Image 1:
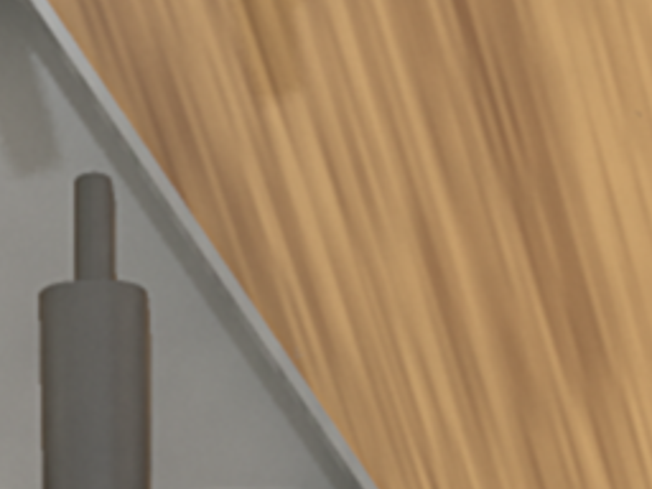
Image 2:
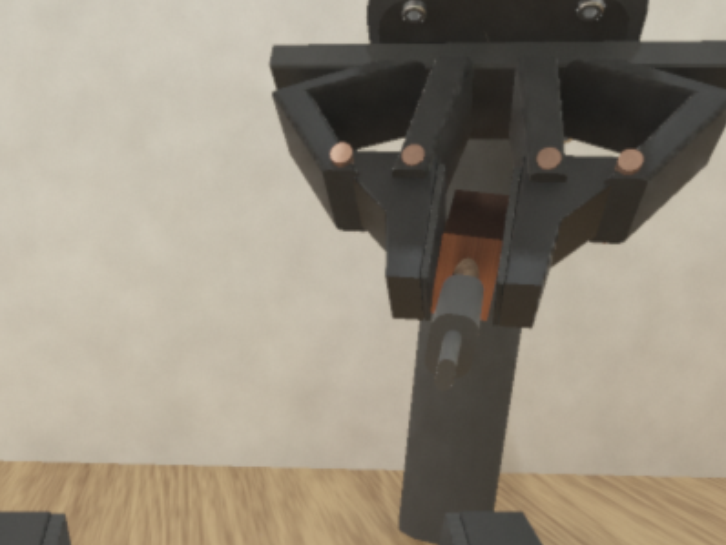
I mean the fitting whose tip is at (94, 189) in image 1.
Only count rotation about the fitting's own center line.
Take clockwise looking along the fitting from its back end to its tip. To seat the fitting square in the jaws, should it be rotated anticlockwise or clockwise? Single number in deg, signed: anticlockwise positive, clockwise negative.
-4.7

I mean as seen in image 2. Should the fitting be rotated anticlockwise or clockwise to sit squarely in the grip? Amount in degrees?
4.7° anticlockwise
